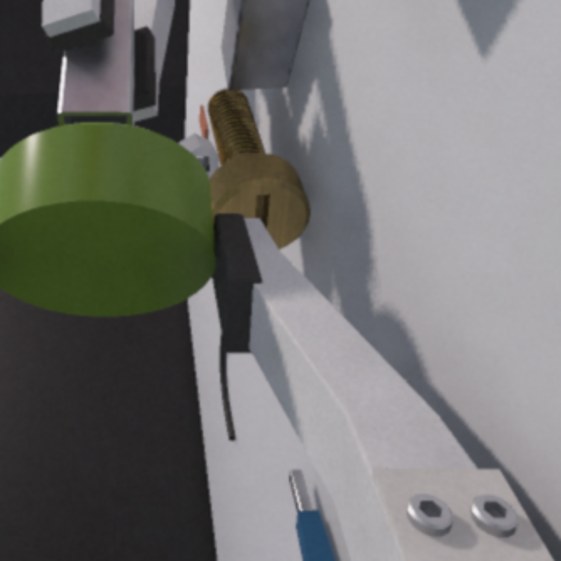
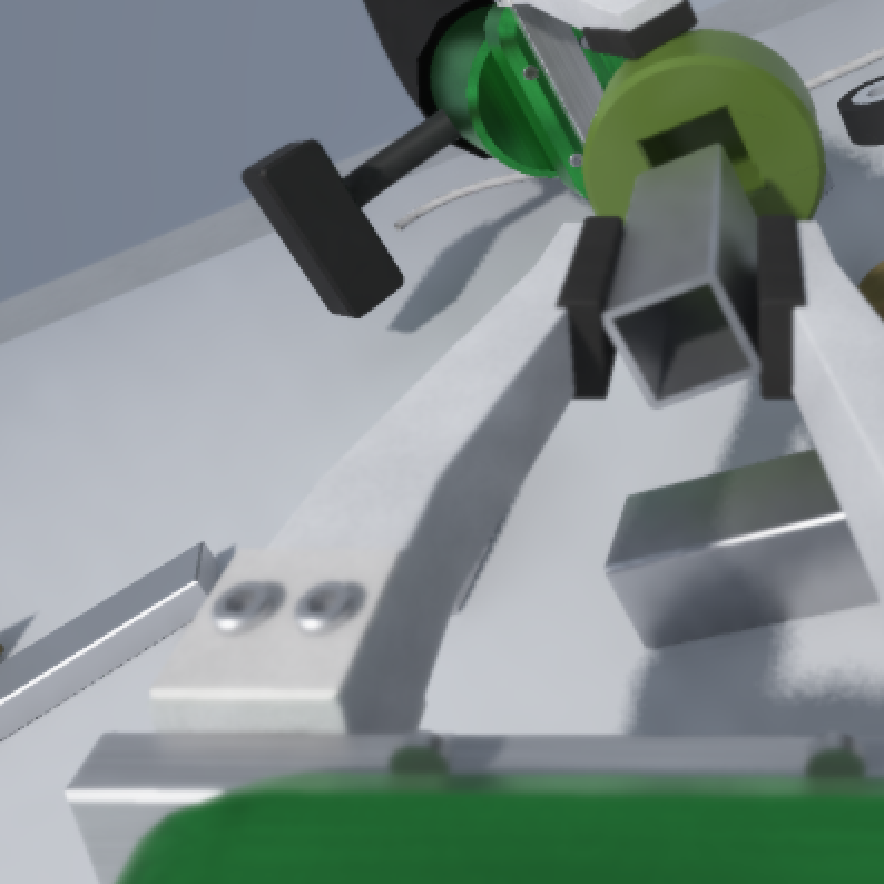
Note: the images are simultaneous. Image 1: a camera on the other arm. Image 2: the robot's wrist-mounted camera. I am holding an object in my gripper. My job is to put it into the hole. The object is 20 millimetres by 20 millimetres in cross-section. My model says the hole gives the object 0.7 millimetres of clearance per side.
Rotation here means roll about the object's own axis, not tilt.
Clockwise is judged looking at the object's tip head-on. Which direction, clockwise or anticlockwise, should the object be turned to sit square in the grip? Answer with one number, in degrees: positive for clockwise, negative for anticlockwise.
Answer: -23
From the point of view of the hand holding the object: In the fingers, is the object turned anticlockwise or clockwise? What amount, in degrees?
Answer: 23° anticlockwise
